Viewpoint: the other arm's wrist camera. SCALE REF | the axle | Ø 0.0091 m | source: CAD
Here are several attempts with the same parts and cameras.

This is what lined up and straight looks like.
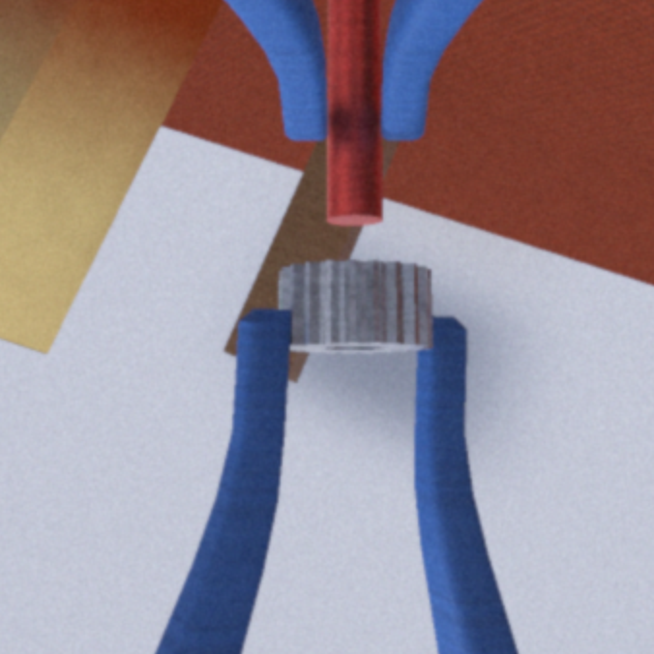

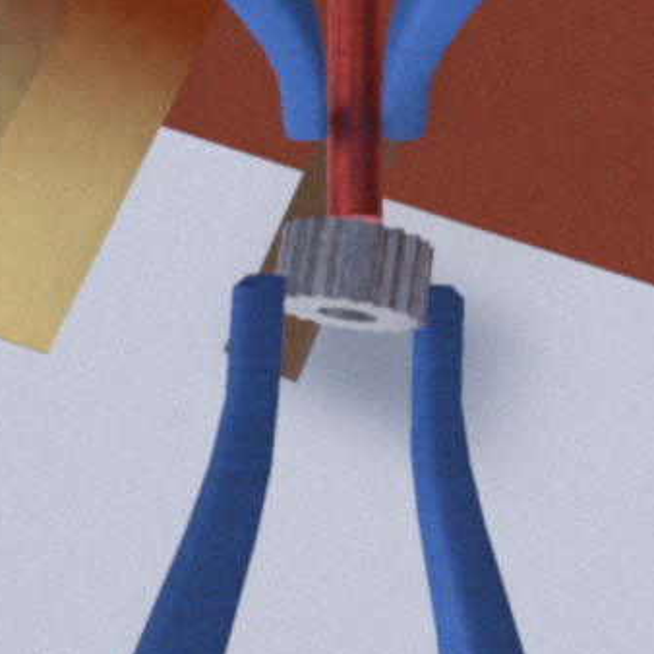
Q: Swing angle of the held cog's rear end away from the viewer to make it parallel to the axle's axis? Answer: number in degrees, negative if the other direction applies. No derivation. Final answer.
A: 5
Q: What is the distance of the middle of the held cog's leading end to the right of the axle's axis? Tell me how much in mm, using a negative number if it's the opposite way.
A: 0.6
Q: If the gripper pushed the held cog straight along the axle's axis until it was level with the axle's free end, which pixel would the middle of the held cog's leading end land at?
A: [358, 218]

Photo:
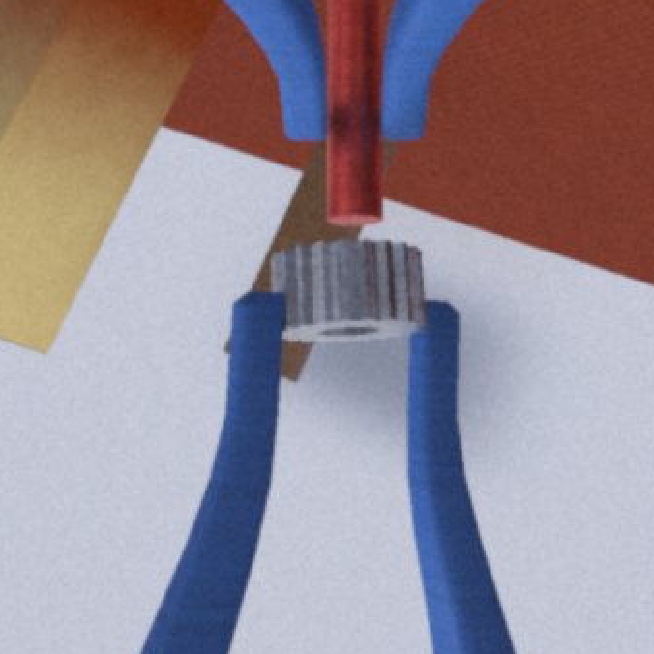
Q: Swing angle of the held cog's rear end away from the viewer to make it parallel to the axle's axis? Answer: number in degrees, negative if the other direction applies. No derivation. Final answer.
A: 3
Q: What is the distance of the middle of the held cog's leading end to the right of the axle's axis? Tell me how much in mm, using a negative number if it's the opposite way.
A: -1.4
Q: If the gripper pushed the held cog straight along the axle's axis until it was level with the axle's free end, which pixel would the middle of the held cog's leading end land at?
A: [346, 222]

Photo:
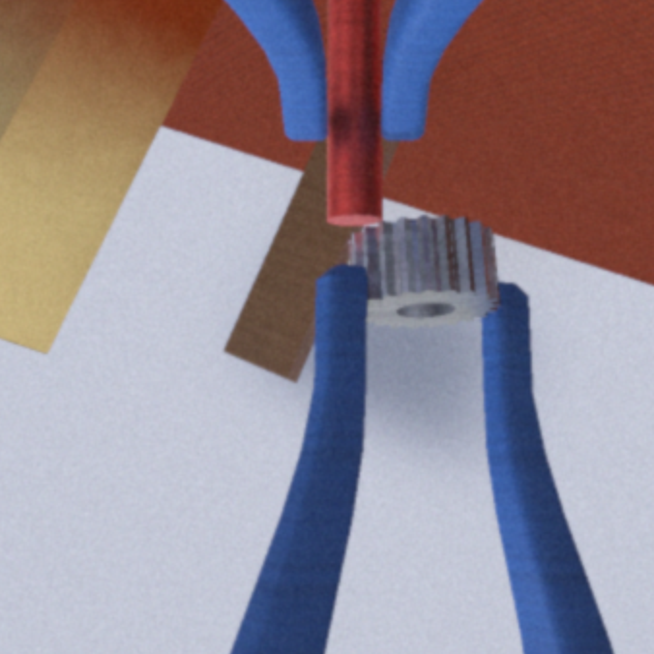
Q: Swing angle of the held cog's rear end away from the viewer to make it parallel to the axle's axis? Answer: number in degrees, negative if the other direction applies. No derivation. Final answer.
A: 9
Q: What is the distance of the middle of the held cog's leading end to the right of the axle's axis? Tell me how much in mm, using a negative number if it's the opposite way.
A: 10.8
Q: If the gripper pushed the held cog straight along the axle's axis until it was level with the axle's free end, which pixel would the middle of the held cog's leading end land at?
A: [420, 227]

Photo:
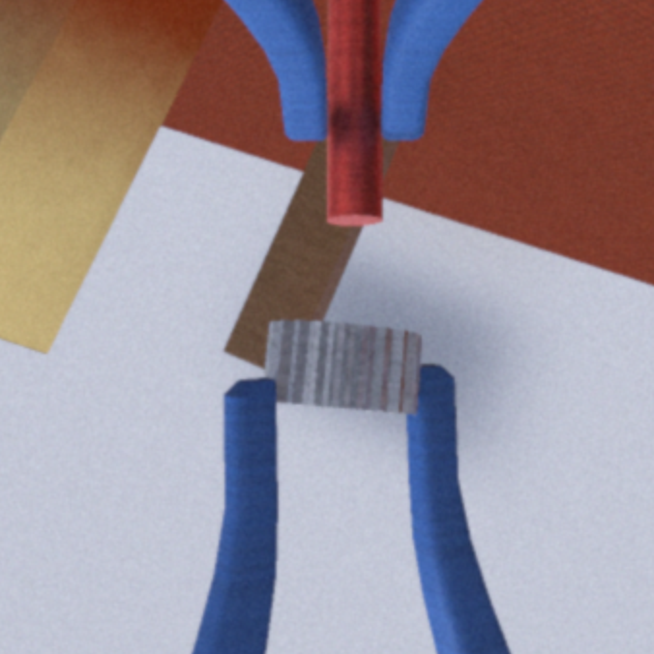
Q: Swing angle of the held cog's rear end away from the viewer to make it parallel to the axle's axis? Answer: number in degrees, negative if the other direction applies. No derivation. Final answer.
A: 0
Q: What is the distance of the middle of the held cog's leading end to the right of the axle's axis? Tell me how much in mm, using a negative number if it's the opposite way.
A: -1.5
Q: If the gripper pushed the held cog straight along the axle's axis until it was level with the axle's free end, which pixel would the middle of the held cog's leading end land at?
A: [346, 222]

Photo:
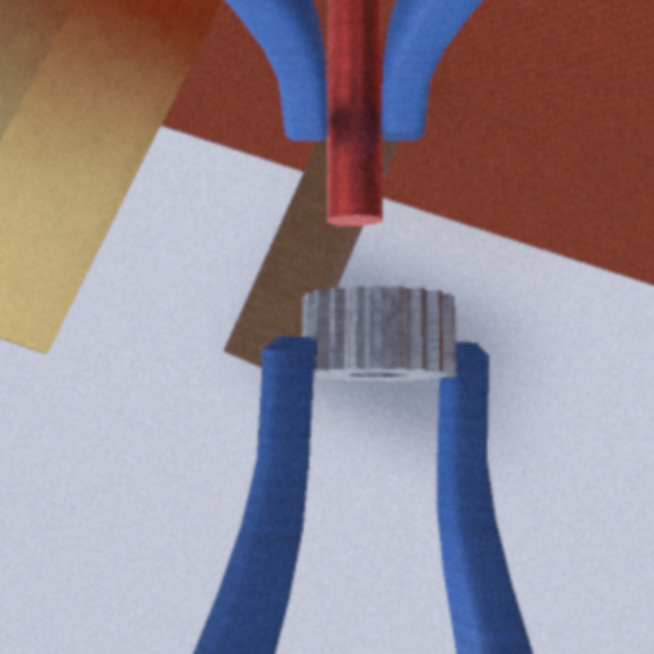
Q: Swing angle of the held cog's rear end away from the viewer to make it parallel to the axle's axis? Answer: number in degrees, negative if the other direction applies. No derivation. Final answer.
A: 2
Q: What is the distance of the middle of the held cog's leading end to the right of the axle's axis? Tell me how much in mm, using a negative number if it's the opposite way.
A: 3.7
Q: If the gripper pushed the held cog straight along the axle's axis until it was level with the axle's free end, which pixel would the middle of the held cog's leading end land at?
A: [378, 222]

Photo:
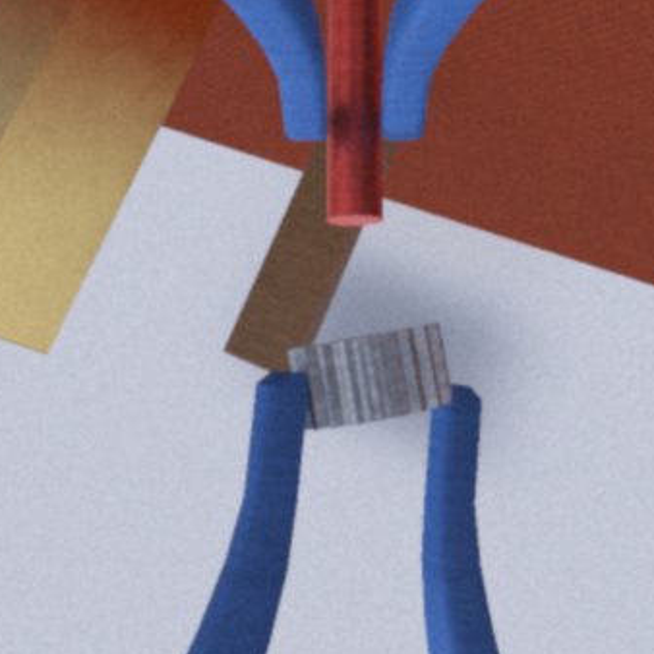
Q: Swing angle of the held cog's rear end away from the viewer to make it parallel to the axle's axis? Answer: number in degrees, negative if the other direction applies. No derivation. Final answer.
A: -5
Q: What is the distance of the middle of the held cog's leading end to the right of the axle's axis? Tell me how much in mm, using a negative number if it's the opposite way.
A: 1.3
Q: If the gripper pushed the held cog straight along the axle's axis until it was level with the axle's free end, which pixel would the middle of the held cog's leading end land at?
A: [363, 222]
